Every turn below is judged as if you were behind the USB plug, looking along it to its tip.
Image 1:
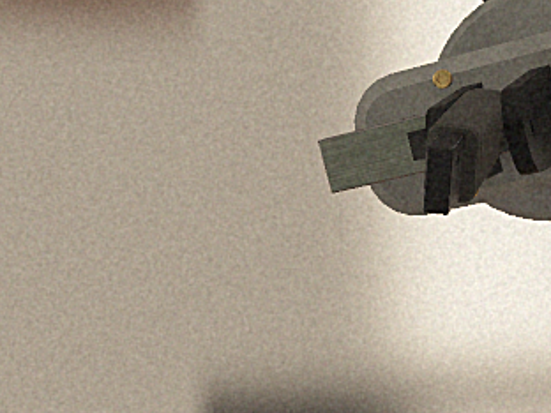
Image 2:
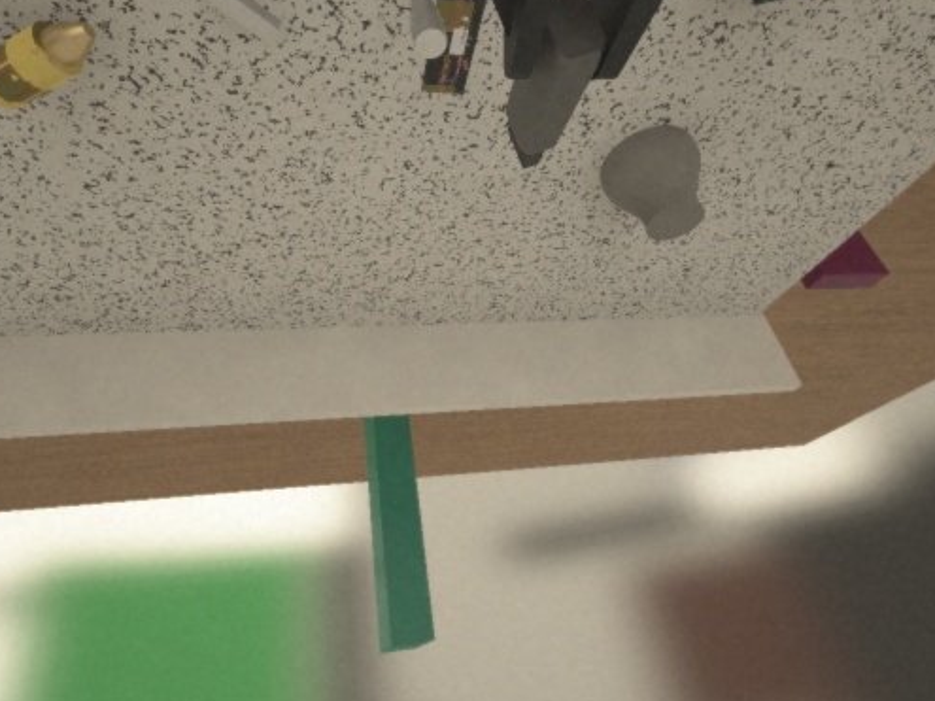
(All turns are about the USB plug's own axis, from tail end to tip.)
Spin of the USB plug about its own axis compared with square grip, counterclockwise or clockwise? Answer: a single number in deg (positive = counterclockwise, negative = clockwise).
20
